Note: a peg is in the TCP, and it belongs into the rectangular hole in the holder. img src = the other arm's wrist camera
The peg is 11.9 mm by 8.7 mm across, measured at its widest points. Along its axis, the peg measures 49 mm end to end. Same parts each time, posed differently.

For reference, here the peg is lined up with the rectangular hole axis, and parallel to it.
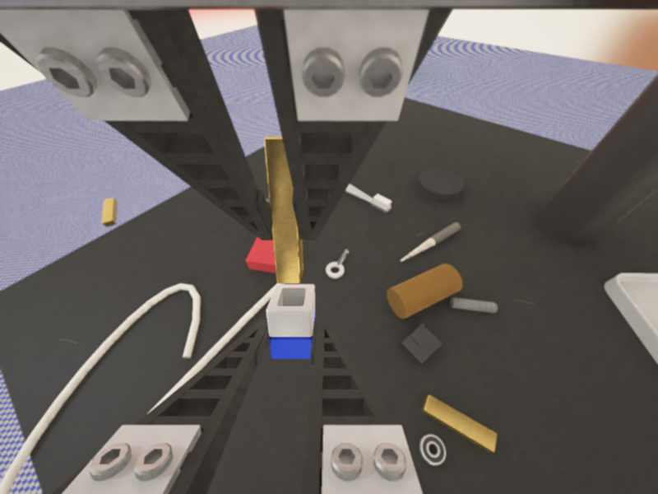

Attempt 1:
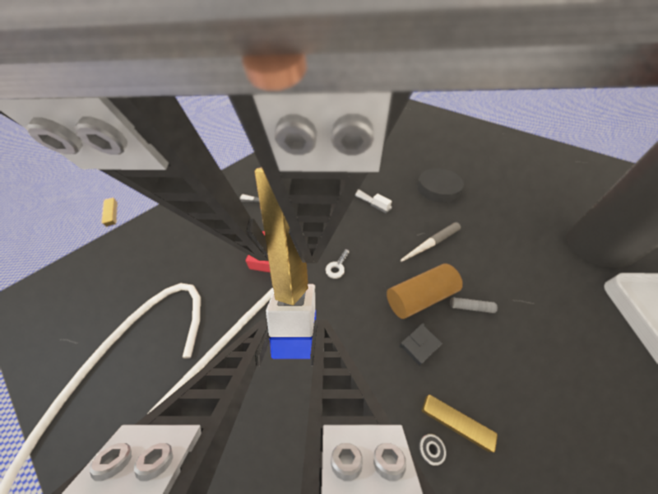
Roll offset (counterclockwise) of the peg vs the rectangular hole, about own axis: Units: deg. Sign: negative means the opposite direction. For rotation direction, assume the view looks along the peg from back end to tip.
-24.8

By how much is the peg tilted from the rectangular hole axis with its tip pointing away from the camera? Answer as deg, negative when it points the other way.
4.5

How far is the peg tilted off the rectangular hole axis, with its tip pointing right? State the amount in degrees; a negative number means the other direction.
2.2
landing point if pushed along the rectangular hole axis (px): [292, 296]
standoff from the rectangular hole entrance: 0.7 mm

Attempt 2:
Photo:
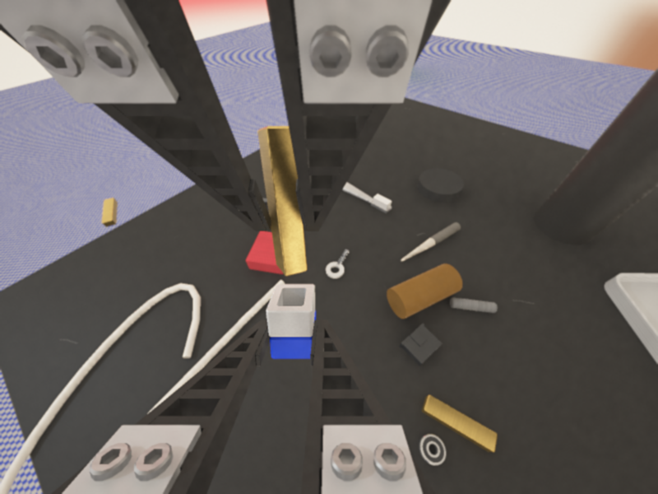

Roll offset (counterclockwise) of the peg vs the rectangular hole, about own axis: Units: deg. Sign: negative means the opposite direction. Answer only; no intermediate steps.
27.7

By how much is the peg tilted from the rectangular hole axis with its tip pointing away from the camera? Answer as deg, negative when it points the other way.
-0.5

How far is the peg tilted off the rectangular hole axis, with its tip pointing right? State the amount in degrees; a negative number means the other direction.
2.6
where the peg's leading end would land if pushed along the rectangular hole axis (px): [293, 294]
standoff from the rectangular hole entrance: 11.6 mm

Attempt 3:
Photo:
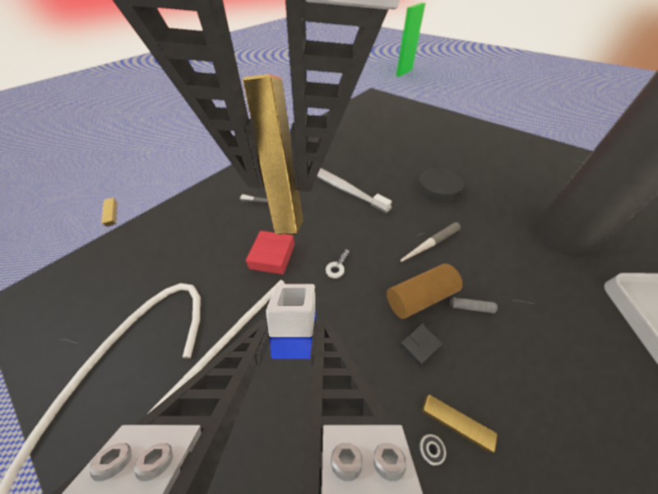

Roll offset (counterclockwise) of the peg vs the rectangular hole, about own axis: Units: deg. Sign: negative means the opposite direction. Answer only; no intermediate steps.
-6.4

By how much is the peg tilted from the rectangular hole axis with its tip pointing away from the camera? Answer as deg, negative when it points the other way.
6.5

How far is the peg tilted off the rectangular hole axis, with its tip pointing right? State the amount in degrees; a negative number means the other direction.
6.0
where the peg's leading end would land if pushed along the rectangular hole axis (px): [293, 285]
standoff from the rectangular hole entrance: 25.5 mm

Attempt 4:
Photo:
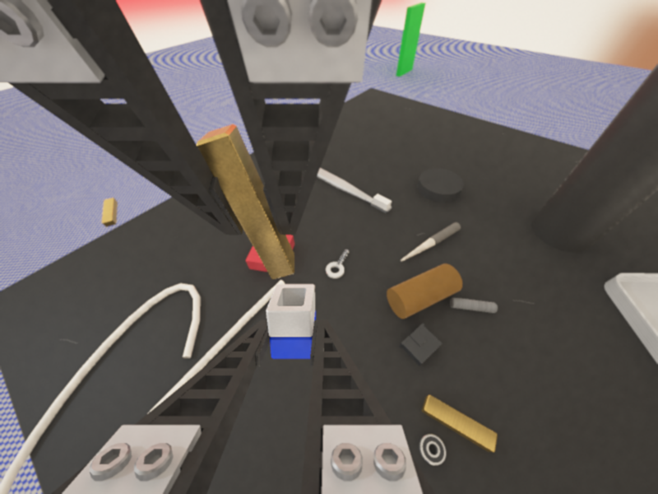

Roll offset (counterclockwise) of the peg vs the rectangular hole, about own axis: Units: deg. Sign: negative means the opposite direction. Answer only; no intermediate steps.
4.8

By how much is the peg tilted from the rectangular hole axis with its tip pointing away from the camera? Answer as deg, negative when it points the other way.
13.3

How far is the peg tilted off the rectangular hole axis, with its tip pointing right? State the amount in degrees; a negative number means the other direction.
17.3
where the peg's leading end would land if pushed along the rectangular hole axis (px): [286, 296]
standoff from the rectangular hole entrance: 13.0 mm

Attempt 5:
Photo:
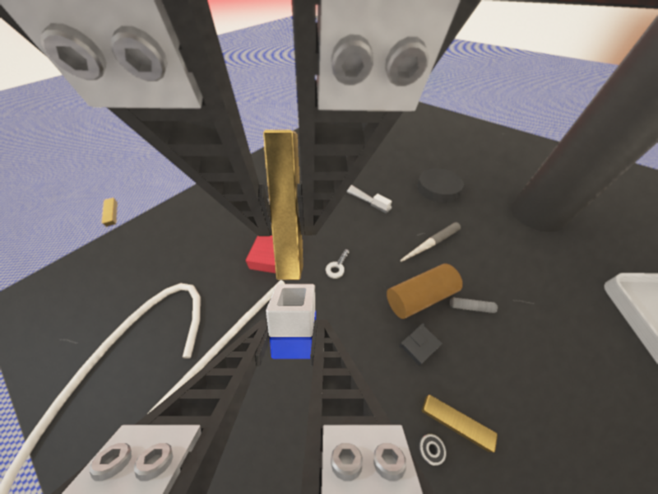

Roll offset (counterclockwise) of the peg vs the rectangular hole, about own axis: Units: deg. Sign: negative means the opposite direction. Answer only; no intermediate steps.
0.0

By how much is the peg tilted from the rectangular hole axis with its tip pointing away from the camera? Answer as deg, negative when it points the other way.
-0.2

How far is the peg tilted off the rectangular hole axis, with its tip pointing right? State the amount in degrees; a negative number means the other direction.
0.0
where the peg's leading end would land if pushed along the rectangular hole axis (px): [292, 296]
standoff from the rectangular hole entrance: 10.5 mm

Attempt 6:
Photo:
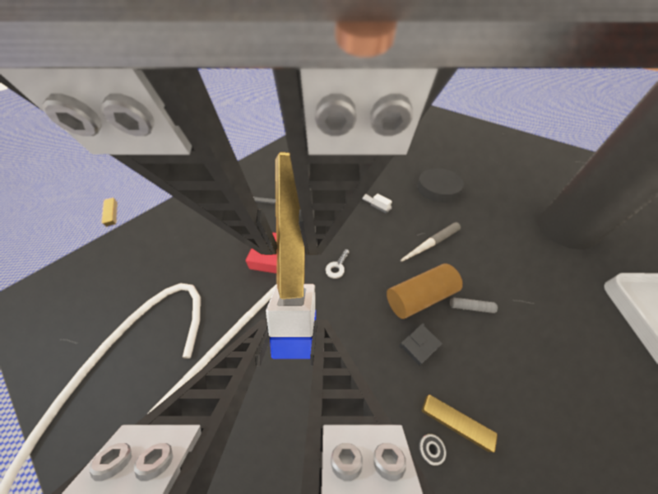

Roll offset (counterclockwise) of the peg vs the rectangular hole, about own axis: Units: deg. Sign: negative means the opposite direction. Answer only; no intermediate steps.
16.2

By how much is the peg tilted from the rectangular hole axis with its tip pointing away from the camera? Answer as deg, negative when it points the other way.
-10.5

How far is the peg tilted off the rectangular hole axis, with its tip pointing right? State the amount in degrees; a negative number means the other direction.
-3.7
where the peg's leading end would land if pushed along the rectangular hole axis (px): [290, 302]
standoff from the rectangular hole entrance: 4.0 mm

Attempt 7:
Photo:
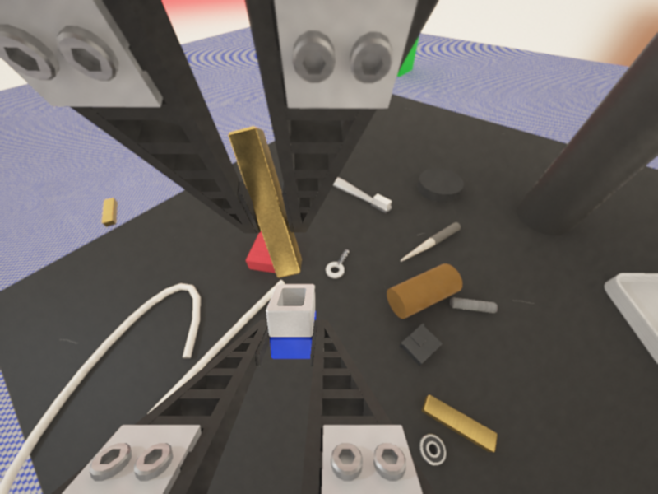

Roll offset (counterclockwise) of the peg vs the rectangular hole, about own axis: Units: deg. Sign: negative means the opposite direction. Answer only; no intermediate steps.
3.0

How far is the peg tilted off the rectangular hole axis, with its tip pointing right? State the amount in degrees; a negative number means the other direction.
12.7
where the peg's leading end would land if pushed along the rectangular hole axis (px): [292, 295]
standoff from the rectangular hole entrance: 11.9 mm
